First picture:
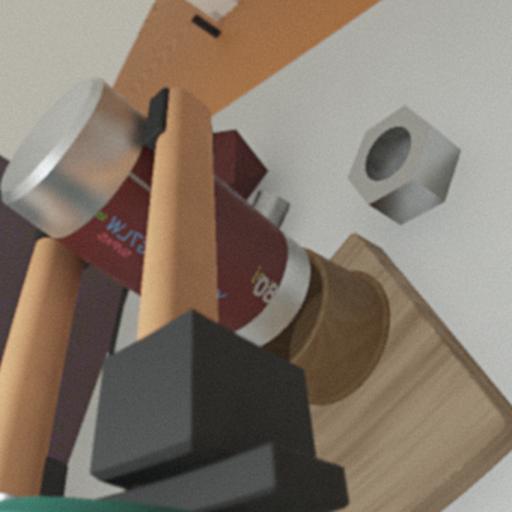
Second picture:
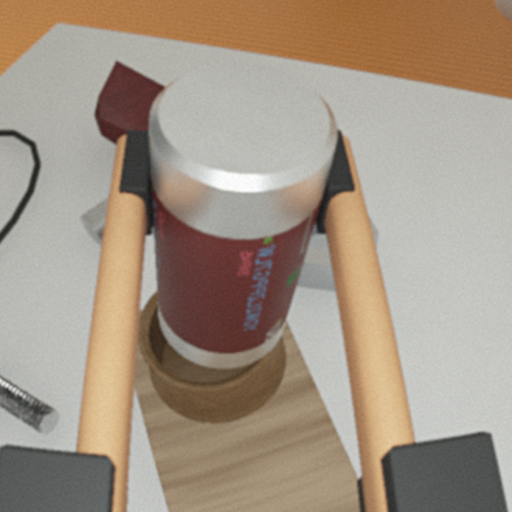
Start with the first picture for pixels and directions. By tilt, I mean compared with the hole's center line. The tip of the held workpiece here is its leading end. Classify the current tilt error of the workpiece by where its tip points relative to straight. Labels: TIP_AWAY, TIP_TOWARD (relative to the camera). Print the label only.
TIP_AWAY

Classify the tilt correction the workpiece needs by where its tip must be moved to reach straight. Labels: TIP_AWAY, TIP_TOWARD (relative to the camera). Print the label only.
TIP_TOWARD

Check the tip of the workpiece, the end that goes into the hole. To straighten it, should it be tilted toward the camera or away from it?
Toward the camera

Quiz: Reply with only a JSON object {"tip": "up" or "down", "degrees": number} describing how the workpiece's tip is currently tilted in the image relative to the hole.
{"tip": "down", "degrees": 7}

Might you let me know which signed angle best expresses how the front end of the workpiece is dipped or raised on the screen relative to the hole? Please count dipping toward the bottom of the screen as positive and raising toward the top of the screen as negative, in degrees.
+7°

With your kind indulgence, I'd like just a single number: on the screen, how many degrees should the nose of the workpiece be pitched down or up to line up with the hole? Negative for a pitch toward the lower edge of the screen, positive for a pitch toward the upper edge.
+7°

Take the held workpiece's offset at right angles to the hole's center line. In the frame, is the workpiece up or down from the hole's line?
It's up from the line in the frame.

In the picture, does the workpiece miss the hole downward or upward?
It misses upward in the picture.

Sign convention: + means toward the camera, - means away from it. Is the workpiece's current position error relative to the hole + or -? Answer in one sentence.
The error is +.
